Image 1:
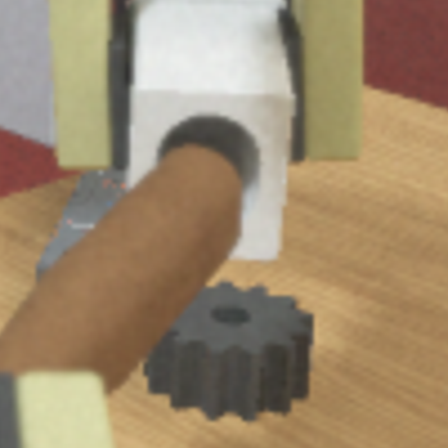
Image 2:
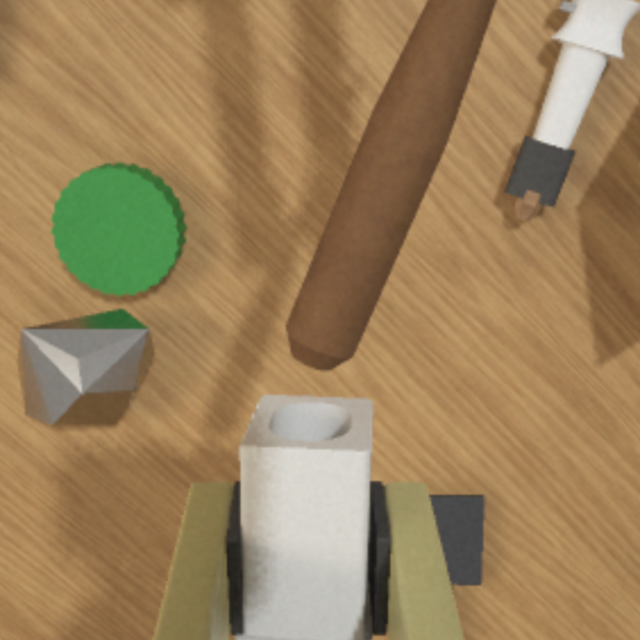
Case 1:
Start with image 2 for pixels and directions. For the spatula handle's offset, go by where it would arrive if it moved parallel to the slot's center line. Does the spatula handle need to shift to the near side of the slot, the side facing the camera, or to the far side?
far
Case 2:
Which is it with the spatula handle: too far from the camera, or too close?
Too close to the camera, 3 mm.
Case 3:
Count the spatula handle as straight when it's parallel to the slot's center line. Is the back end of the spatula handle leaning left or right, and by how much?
Right, 21°
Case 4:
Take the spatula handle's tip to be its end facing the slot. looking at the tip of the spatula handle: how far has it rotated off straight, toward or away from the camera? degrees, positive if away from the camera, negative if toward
+2°
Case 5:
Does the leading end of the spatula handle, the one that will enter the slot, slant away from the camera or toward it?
away
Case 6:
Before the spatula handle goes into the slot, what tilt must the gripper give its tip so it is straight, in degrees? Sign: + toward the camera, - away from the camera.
+2°
